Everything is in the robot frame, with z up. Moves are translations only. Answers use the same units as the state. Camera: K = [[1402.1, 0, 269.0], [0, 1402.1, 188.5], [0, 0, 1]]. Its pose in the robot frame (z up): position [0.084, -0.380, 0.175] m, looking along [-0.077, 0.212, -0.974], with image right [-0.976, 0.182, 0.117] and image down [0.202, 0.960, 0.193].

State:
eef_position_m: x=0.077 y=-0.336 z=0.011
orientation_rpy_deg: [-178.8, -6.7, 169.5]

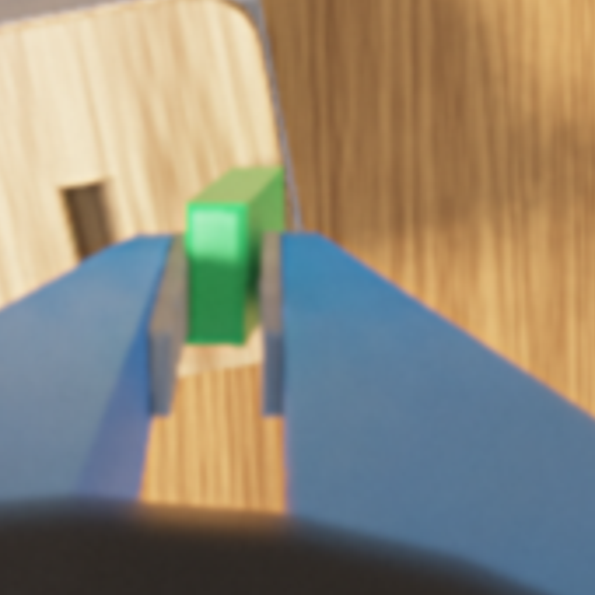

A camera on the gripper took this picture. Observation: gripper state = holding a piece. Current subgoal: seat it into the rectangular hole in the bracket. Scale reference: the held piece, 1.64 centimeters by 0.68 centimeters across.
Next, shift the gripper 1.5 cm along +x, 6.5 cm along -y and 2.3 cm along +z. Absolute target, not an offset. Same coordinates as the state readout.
x=0.092 y=-0.401 z=0.034
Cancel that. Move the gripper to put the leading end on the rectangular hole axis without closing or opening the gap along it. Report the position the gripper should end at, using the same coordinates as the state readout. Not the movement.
x=0.099 y=-0.337 z=0.008
